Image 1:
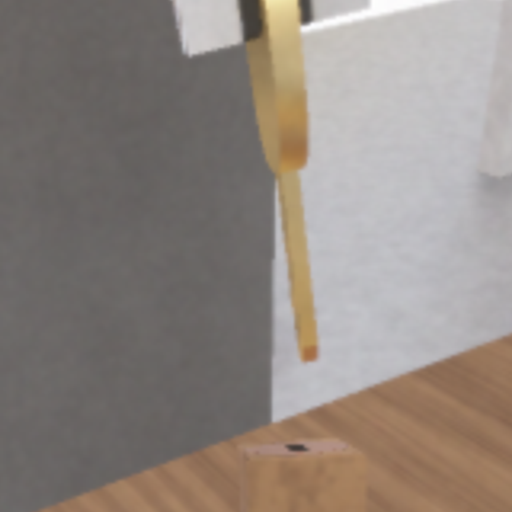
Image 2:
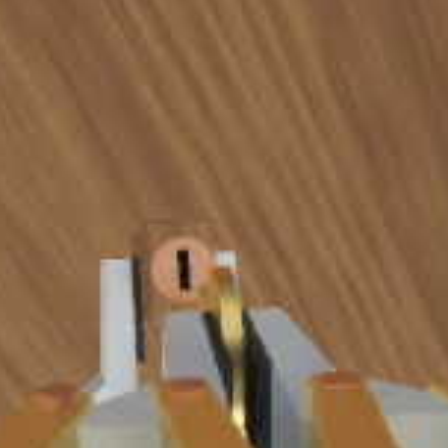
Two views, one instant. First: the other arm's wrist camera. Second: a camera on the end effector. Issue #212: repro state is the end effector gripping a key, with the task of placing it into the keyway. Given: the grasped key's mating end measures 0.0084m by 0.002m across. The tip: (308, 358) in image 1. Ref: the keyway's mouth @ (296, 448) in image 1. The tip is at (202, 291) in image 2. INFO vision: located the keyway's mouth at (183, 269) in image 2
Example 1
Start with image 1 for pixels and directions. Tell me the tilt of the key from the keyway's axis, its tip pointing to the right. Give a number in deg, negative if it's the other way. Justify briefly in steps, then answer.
Tip at (308, 358)
30 mm back along its center line: (278, 105)
If it were straight, that would be at (303, 107)
The difference has a component of 25.5 px to the left
At about 8.68 px/mm, that's 25.5 / 8.68 = 2.9 mm
Its rear end leans asin(2.9 / 30) = 6° that way, so its tip points to the right
Answer: 6
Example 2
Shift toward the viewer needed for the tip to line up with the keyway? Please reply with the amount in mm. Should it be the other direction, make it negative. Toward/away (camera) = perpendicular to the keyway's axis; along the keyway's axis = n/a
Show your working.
Tip at (308, 358), keyway at (296, 448)
Gap along the axis ≈ 12.1 mm
Pushed straight in, it lands at (310, 451)
Its miss has a component of 4.2 px toward the viewer
Scale that way ≈ 0.8 px/mm
Offset = 4.2 / 0.8 = 5.2 mm
Answer: -5.2
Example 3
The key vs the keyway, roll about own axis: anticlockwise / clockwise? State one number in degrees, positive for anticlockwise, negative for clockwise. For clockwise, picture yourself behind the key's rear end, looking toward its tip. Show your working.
Across its tip, its midline runs from (300, 360) to (316, 357)
Matched to the keyway, that would run from (300, 360) to (316, 357)
So it's rolled about 0°
Answer: 0
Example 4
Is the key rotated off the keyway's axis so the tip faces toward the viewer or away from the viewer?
away
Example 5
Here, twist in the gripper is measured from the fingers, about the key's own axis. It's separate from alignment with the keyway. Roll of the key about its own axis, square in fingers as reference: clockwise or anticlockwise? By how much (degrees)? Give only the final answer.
0°
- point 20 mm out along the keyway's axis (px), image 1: (293, 298)
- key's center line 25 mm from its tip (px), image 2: (215, 328)
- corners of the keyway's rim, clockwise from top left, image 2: (176, 249), (188, 249), (191, 289), (179, 290)
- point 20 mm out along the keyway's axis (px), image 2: (203, 262)
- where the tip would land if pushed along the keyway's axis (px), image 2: (190, 294)
